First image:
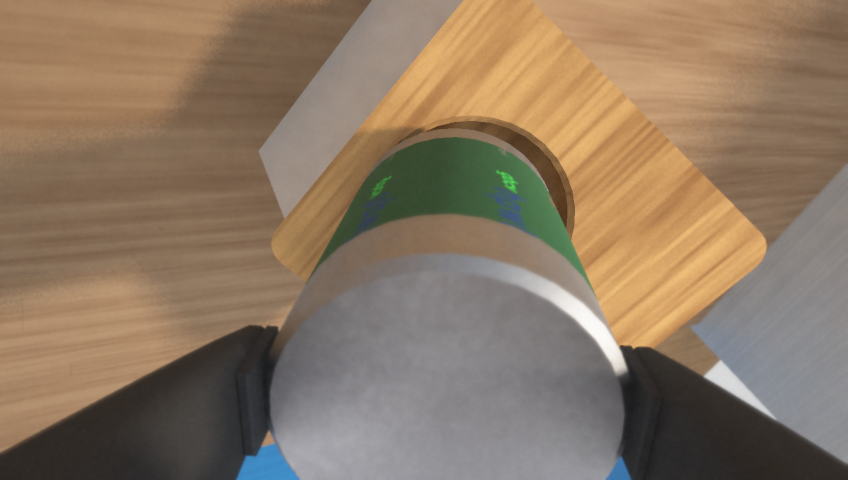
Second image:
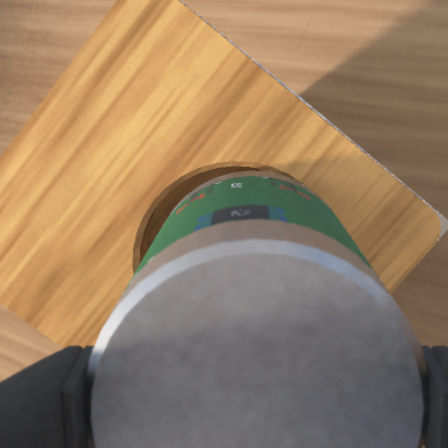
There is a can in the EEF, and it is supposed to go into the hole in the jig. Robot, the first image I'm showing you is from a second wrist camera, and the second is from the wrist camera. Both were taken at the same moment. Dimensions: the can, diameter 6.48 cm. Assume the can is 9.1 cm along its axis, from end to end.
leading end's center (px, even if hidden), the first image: (452, 224)
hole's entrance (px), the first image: (468, 222)
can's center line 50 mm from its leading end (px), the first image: (448, 303)
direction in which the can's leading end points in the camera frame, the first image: [0.07, -0.41, 0.91]
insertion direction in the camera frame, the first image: [0.05, -0.37, 0.93]
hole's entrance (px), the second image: (237, 264)
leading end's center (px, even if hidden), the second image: (252, 266)
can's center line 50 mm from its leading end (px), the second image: (254, 326)
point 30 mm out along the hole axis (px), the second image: (234, 300)
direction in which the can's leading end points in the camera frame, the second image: [-0.02, -0.14, 0.99]
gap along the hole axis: 2.7 mm
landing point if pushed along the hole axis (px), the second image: (252, 263)
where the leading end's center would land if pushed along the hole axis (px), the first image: (452, 221)
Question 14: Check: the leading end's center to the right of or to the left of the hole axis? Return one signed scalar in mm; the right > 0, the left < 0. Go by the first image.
-5.1
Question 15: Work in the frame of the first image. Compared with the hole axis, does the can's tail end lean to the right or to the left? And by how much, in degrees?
left, 1°
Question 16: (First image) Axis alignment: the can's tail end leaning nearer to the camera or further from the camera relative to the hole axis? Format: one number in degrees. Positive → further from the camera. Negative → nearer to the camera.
3
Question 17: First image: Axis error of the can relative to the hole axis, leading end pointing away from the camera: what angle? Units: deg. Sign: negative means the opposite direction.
-3
